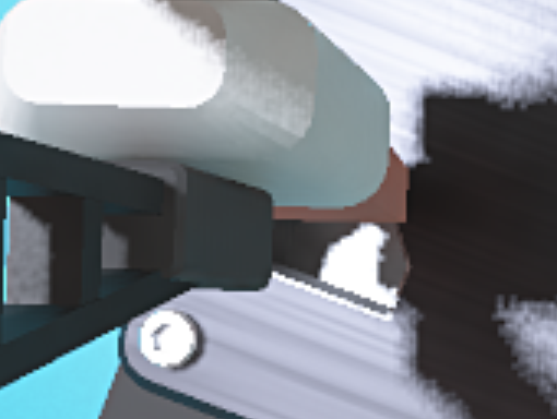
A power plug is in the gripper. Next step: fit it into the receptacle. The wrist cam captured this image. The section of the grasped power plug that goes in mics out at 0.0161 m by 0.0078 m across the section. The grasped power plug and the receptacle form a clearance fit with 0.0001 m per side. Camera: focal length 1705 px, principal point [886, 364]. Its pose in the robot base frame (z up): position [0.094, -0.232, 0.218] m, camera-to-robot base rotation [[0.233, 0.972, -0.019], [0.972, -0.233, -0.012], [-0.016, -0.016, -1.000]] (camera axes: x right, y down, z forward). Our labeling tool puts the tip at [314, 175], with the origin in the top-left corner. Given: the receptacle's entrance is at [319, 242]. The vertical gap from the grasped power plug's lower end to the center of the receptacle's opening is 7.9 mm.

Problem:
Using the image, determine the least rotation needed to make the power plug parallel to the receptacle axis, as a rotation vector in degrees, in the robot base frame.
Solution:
[3, 4, 0]
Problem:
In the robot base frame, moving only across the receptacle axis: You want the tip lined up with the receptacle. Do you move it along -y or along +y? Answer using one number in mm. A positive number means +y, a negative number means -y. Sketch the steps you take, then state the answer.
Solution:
Move down in the image ≈ 5.5 mm, along [0.86, -0.51, 0.00]
Move farther from the camera ≈ 0.7 mm, along [-0.51, -0.86, 0.00]
y: 5.5 × -0.51 + 0.7 × -0.86 = -3.4 mm
Answer: -3.4
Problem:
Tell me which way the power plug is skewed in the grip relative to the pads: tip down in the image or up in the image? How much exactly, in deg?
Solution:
Down, 4 degrees
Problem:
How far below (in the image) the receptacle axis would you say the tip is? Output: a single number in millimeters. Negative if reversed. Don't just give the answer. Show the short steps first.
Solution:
Tip at [314, 175], receptacle at [319, 242]
Gap along the axis ≈ 7.9 mm
Pushed straight in, it lands at [345, 186]
Its miss has a component of 60.9 px up in the image
Scale that way ≈ 11.01 px/mm
Offset = 60.9 / 11.01 = 5.5 mm
Answer: -5.5
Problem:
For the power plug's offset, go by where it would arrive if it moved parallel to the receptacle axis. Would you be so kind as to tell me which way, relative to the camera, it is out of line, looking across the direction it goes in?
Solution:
Toward the camera
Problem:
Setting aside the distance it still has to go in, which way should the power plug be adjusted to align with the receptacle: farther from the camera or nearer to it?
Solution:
Farther
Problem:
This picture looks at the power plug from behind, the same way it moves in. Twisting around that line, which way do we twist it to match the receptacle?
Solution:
Clockwise.
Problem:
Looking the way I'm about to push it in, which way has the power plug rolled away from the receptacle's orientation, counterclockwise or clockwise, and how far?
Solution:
Counterclockwise, 19°.
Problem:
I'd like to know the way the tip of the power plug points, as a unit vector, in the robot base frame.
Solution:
[0.07, -0.05, -1.00]
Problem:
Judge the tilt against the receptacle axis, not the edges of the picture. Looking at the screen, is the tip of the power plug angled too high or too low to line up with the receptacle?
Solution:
Too low
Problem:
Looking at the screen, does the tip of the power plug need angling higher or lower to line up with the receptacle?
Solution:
Higher
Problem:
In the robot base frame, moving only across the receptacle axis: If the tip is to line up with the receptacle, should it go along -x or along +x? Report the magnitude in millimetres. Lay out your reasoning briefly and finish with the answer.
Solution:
Move down in the image ≈ 5.5 mm, along [0.86, -0.51, 0.00]
Move farther from the camera ≈ 0.7 mm, along [-0.51, -0.86, 0.00]
x: 5.5 × 0.86 + 0.7 × -0.51 = 4.4 mm
Answer: +x, 4.4 mm
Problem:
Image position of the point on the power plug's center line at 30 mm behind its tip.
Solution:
[175, 88]
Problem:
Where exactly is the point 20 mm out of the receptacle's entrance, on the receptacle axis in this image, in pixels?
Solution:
[231, 220]
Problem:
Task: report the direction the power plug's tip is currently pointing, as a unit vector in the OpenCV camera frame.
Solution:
[-0.01, 0.09, 1.00]
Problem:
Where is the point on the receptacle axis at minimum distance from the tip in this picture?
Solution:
[287, 234]
